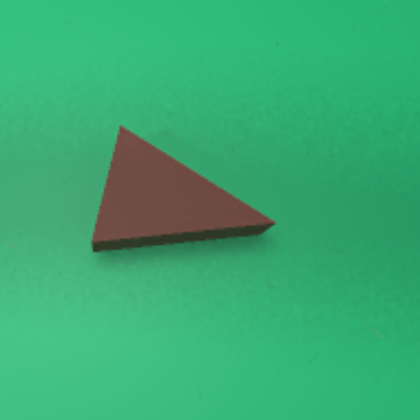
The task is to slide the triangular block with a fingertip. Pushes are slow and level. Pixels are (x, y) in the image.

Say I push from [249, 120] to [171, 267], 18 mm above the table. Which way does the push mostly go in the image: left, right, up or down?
down

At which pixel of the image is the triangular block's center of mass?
[159, 203]

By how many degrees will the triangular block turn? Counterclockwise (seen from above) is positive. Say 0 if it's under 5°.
-61
